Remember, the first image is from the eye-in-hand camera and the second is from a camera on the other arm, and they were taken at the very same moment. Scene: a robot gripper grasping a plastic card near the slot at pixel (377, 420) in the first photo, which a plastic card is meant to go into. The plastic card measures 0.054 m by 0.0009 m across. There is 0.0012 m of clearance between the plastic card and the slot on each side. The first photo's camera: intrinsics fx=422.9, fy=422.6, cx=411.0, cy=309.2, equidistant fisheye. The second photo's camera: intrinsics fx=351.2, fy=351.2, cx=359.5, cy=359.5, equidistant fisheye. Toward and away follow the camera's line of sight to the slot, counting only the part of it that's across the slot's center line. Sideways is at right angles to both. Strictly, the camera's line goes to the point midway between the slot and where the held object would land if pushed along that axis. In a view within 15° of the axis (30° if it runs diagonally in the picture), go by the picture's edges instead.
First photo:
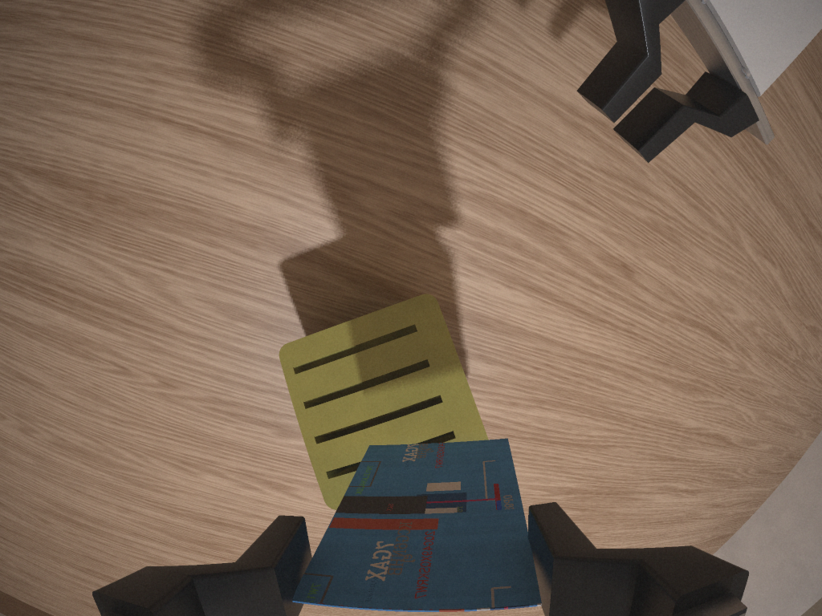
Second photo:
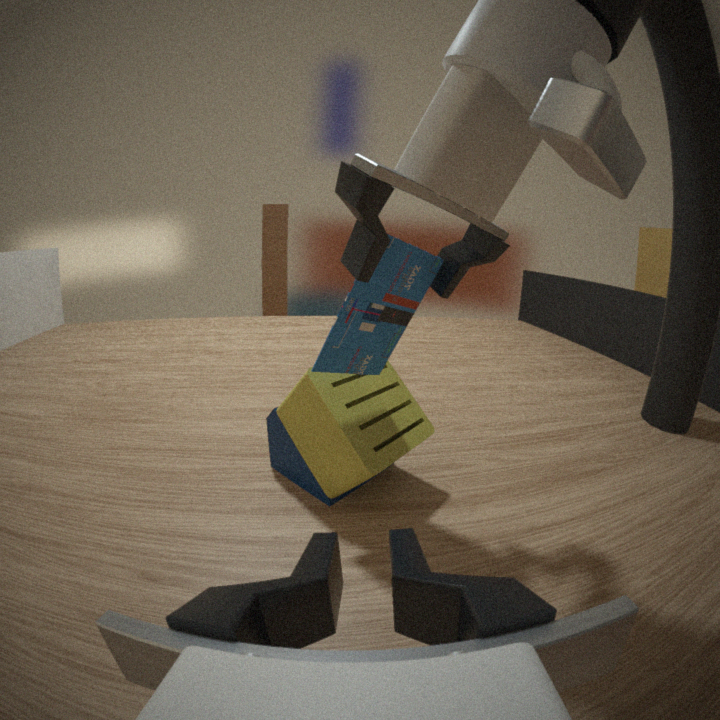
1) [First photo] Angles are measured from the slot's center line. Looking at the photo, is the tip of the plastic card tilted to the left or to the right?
To the right.
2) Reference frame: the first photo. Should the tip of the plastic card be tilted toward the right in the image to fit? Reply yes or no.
no
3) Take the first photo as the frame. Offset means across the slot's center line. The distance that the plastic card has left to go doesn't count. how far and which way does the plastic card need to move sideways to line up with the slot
25.1 mm left
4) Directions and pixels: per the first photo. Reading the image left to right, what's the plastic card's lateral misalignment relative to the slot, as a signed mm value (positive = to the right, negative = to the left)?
+25.1 mm
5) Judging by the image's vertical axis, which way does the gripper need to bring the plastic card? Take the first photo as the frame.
Up
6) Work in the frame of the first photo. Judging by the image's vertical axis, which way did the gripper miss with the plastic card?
Down
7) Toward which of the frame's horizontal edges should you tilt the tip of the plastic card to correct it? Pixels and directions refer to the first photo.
Toward the bottom edge
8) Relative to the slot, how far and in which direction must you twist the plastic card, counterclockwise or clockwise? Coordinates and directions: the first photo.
Twist it 16° counterclockwise.
